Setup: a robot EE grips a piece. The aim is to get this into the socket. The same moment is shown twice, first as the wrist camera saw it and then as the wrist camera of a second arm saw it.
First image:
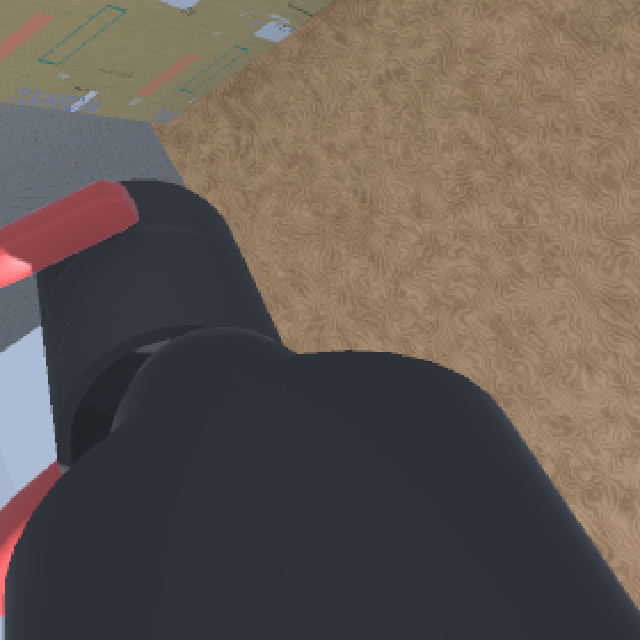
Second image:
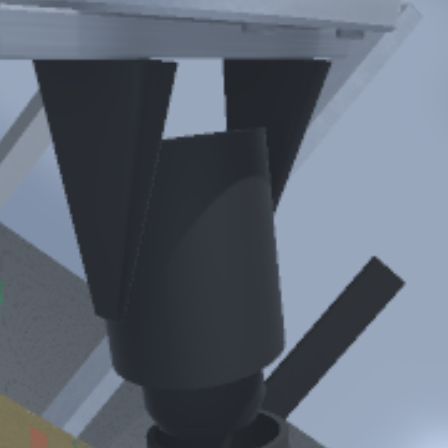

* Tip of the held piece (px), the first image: (220, 411)
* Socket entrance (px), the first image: (184, 438)
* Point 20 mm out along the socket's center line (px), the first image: (237, 626)
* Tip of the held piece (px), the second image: (207, 417)
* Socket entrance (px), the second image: (216, 430)
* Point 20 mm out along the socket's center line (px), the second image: (209, 333)
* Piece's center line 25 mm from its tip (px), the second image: (192, 299)
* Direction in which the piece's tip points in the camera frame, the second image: [0.13, 0.96, 0.25]
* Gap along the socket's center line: 1.0 mm
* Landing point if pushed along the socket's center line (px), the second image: (207, 422)
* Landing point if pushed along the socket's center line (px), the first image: (217, 404)
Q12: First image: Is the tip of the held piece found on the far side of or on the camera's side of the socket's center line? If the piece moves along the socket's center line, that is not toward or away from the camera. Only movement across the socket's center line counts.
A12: Camera's side
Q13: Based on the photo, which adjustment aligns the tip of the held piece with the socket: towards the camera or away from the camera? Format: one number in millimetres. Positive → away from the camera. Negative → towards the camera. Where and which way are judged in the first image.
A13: 3.0
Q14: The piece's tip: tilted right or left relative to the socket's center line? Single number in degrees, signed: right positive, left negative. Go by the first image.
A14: 2
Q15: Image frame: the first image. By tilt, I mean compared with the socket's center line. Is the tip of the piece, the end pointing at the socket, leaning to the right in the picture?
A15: Yes
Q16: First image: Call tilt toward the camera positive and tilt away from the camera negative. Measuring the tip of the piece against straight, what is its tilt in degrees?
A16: -2°
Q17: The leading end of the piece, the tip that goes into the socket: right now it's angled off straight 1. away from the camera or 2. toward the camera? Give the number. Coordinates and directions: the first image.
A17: 1
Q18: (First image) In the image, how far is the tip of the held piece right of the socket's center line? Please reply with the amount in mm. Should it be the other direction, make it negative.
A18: 4.5
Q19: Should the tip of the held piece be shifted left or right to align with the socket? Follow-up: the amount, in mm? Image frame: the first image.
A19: 4.5 mm left
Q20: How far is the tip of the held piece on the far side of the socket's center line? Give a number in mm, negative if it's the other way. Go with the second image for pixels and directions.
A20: 5.1
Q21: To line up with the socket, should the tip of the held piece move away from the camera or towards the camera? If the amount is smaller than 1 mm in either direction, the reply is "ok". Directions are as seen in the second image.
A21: Towards
